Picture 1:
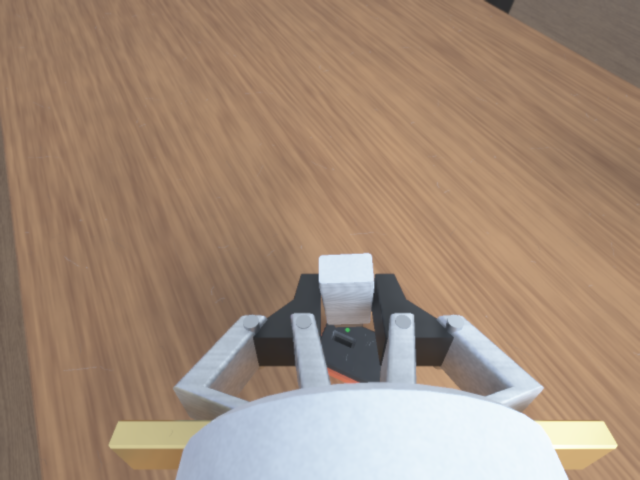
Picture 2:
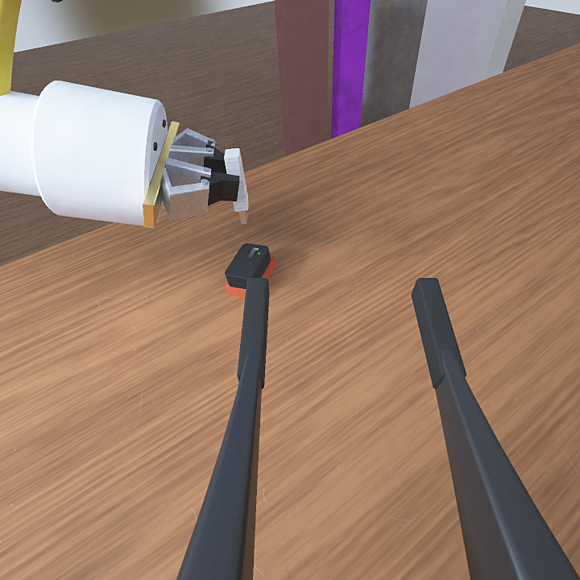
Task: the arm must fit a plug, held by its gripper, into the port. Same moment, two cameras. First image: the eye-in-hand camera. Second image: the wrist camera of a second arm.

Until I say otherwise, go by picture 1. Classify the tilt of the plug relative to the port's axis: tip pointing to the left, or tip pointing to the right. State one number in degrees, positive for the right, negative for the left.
5.3
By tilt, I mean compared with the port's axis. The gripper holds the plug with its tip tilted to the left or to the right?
The tip is tilted to the right.
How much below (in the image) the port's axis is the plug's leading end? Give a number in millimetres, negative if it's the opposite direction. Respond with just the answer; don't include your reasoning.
0
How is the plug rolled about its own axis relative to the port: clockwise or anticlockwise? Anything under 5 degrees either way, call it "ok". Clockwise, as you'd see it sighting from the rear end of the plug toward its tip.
Anticlockwise
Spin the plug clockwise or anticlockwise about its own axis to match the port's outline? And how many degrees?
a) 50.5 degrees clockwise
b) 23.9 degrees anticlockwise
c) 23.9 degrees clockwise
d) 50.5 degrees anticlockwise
c
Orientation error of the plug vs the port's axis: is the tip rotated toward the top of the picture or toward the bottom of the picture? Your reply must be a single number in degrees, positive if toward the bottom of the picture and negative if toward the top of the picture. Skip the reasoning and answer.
2.5
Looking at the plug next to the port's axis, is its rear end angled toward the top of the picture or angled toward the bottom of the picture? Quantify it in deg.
Up, 2.5 degrees
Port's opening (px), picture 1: (343, 339)
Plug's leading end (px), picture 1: (348, 321)
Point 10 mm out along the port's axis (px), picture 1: (345, 334)
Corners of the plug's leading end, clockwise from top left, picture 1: (334, 317), (362, 316), (363, 326), (334, 327)
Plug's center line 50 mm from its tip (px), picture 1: (345, 269)
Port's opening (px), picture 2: (253, 252)
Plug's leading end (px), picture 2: (244, 220)
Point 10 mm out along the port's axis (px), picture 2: (250, 243)
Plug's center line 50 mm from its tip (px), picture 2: (232, 154)
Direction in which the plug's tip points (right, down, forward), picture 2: [0.08, 0.76, 0.64]
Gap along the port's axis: 33 mm
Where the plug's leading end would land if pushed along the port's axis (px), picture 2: (252, 252)
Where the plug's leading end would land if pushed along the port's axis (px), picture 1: (343, 339)
